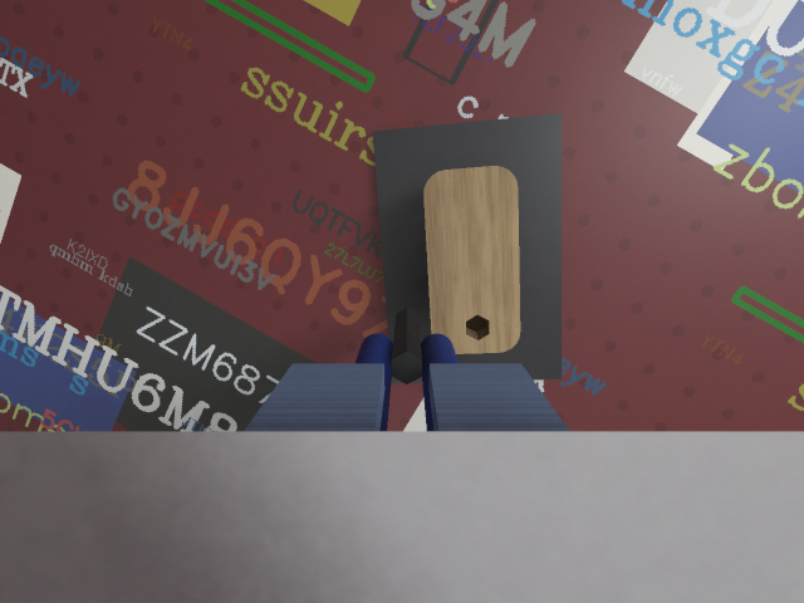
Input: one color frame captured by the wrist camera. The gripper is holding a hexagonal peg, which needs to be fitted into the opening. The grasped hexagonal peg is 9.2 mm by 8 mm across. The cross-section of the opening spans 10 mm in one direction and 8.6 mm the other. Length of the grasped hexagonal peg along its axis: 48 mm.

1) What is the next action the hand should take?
Swing the hexagonal peg's tail end 6° to the left and 3° toward the top of the picture, pivoting on its leading end. Twist it 4° anticlockwise, as seen from its tail end. Shift the hexagonal peg 26 mm to the right and 3 mm toward the bottom of the picture. Then guide it straight in.
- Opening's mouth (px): [477, 327]
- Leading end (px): [406, 319]
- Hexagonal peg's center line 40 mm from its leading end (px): [406, 356]
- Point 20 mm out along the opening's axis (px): [481, 341]
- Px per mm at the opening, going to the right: 2.7
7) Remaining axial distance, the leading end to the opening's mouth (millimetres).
Unclear when looking along the axis: roughly 0 to 12 mm. A look from the side would help.
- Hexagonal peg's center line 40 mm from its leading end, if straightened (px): [391, 349]
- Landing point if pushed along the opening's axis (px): [407, 317]
